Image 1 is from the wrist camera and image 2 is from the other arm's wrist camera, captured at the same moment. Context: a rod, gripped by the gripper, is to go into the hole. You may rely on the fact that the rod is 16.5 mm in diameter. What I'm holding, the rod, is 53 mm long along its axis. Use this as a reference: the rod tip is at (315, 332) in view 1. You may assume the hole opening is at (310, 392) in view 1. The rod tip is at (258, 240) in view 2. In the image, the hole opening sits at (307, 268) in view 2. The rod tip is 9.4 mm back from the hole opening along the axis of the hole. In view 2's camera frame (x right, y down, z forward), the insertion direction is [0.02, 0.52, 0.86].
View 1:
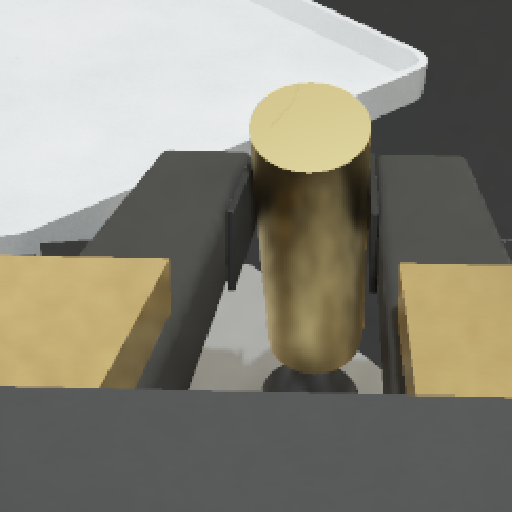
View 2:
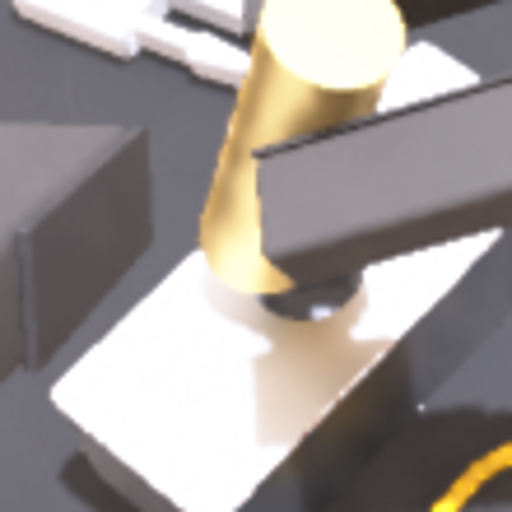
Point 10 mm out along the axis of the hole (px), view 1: (314, 349)
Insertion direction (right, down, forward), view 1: [-0.09, 0.83, 0.55]
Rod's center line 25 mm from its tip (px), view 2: (290, 150)
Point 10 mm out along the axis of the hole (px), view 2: (296, 232)
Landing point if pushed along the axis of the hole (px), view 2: (270, 274)
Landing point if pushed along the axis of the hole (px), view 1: (311, 372)

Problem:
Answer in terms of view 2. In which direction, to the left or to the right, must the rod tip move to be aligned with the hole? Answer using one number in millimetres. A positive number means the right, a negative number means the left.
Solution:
5

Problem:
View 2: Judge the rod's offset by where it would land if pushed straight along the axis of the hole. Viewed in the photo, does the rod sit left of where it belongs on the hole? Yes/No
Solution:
Yes

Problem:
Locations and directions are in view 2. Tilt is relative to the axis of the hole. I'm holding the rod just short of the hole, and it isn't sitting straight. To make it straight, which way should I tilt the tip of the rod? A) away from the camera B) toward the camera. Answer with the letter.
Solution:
B

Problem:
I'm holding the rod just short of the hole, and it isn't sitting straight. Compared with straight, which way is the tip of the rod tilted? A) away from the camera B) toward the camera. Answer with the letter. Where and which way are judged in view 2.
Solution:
A

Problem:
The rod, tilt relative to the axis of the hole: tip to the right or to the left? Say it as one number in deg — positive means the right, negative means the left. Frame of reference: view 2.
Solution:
-18

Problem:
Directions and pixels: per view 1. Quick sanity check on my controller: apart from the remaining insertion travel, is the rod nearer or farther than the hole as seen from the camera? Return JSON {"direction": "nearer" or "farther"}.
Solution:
{"direction": "farther"}

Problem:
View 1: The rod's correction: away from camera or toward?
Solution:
Toward the camera.
